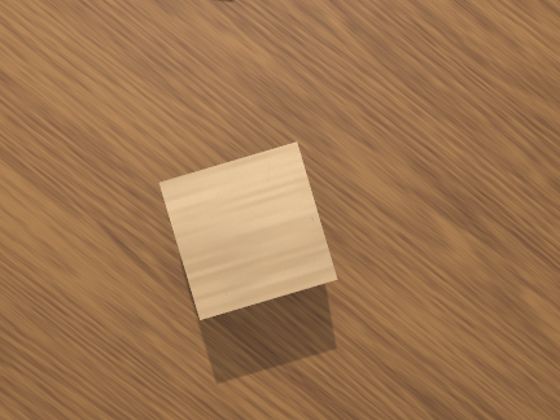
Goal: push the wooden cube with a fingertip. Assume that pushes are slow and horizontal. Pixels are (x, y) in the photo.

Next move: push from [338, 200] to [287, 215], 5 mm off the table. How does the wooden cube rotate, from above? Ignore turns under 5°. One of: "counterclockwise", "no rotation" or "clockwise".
no rotation
